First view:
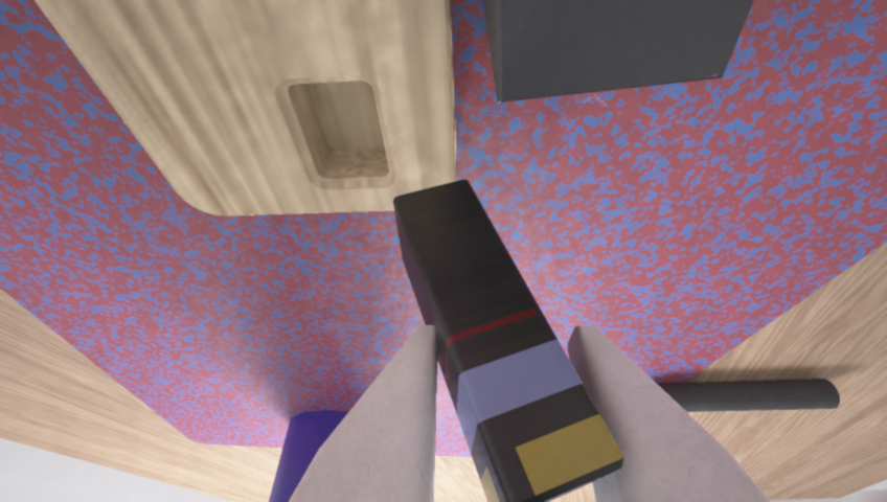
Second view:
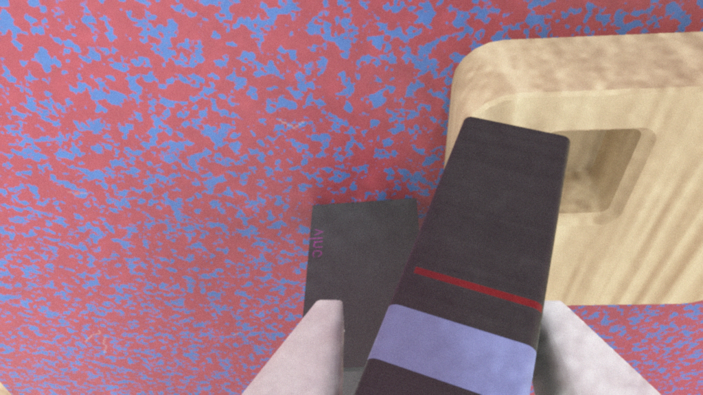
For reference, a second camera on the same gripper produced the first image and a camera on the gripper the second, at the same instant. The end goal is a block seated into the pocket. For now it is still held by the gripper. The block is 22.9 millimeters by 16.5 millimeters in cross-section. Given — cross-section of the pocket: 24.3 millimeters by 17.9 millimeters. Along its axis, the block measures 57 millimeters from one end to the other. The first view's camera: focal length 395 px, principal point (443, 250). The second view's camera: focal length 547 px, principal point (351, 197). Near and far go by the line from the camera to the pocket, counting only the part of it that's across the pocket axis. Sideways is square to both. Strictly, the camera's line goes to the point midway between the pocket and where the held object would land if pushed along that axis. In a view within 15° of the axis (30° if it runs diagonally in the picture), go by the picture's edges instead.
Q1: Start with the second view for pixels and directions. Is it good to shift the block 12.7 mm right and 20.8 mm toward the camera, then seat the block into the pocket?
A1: Not yet. That move goes the wrong way. Swing the block's back end 17° right and 12° away from the camera, pivoting on its leading end. Twist it 2° counterclockwise, as seen from its back end. Move the block 12.7 mm right and 20.8 mm away from the camera. Then slide it straight in.
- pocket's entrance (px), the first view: (341, 139)
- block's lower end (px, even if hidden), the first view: (432, 221)
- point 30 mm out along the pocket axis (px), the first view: (308, 238)
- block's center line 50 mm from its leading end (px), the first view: (532, 449)
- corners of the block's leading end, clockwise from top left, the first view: (395, 196), (463, 179), (461, 241), (405, 257)
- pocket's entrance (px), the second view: (582, 182)
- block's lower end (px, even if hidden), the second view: (504, 177)
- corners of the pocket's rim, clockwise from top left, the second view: (549, 138), (648, 135), (609, 219), (526, 221)
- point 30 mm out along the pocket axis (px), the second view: (629, 313)
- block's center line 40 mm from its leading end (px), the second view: (446, 384)
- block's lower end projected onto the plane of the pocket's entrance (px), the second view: (493, 130)
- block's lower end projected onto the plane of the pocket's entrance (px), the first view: (433, 187)

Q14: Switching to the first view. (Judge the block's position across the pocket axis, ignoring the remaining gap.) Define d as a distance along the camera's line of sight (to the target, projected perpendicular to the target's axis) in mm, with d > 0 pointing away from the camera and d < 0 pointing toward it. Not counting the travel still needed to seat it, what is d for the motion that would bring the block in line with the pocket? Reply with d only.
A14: -8.1

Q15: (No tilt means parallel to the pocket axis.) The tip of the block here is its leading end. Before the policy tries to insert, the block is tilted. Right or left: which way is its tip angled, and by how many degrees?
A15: Left, 20 degrees
